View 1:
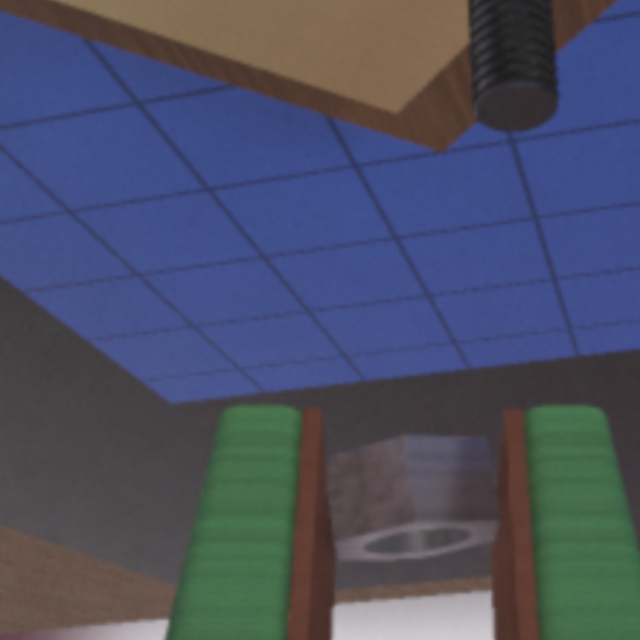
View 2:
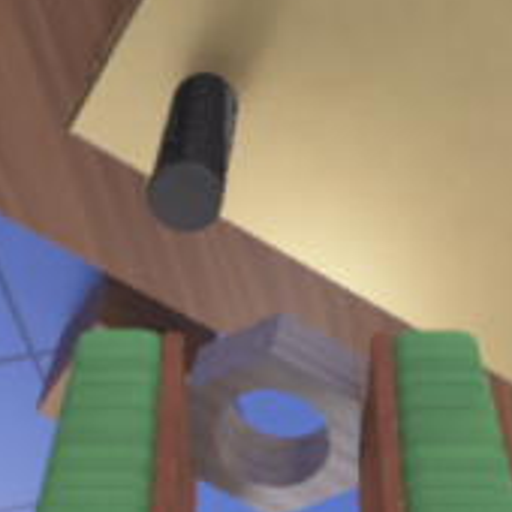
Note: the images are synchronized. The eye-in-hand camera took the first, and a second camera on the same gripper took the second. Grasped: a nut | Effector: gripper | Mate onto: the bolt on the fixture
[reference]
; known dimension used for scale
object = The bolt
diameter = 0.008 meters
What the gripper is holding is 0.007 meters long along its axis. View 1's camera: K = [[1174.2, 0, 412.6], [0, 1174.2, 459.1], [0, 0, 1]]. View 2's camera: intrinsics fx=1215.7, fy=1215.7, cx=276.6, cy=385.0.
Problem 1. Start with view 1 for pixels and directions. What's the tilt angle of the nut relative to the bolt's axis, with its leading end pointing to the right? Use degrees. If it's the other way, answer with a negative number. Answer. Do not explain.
-6

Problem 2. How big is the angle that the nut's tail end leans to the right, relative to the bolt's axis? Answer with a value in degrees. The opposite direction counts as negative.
6

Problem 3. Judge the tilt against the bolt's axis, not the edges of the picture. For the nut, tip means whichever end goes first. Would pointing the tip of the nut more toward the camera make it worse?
Yes

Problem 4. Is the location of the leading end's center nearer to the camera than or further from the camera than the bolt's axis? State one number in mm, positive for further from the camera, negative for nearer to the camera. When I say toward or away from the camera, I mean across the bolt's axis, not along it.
-1.6

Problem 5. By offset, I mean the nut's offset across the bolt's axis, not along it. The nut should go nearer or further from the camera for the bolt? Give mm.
Further, 1.6 mm.

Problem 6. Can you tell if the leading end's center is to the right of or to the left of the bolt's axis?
Left

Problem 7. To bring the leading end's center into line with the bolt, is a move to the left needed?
No
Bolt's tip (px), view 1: (516, 109)
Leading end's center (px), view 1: (406, 459)
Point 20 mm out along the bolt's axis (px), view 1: (528, 314)
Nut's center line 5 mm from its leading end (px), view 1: (414, 519)
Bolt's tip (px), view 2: (185, 198)
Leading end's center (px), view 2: (283, 391)
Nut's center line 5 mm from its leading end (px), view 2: (275, 426)
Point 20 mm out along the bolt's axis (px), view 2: (164, 297)
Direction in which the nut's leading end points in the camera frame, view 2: [0.13, -0.52, 0.84]
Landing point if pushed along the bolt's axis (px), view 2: (290, 209)
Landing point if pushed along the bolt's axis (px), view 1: (397, 106)
